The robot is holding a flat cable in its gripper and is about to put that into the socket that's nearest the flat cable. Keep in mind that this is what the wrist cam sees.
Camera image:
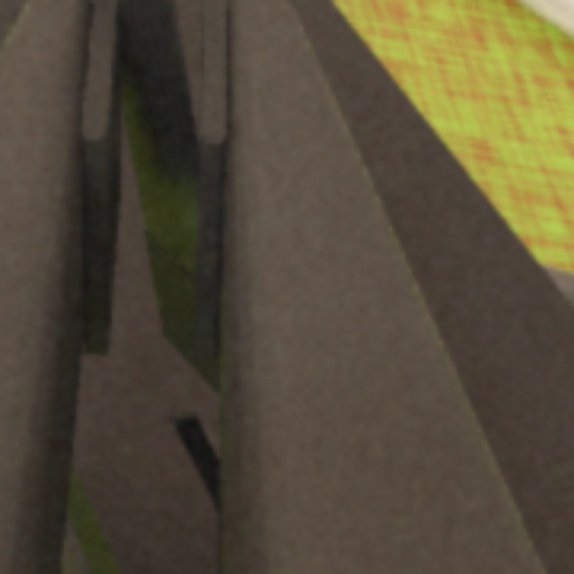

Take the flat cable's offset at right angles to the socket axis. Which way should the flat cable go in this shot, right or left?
It should go right.
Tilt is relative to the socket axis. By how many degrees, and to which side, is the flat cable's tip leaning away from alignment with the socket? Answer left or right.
12.9 degrees, right
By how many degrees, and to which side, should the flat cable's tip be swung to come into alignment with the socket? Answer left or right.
12.9 degrees, left
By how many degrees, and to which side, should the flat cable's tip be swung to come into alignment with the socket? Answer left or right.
12.9 degrees, left
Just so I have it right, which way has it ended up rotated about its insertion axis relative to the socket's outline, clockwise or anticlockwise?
Anticlockwise
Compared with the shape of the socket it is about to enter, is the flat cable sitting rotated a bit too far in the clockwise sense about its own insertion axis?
No
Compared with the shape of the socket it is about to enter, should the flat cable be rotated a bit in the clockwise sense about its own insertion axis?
Yes
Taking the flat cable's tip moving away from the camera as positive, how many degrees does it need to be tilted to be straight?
-1.8°
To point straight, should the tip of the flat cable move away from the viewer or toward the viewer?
toward
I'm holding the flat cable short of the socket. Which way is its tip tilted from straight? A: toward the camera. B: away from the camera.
B
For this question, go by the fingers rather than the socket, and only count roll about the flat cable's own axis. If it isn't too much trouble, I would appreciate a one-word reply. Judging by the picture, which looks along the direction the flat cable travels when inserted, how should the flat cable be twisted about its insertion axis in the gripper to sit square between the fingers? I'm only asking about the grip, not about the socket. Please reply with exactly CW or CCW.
CW
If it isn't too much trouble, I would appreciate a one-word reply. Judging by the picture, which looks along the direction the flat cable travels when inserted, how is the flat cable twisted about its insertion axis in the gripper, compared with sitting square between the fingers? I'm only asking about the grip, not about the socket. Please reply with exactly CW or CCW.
CCW
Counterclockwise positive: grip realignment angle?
-31.6°
